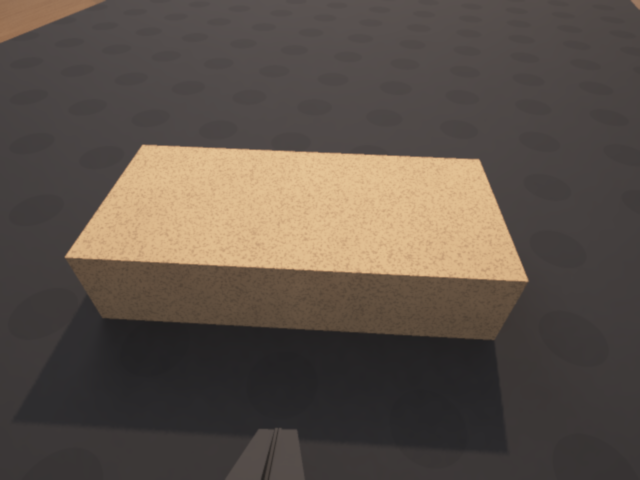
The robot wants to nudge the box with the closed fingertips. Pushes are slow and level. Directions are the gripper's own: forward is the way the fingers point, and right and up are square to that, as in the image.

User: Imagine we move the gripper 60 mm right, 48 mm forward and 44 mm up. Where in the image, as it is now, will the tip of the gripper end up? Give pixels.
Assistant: (444, 265)

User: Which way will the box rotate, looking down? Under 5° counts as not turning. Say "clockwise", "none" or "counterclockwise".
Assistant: counterclockwise
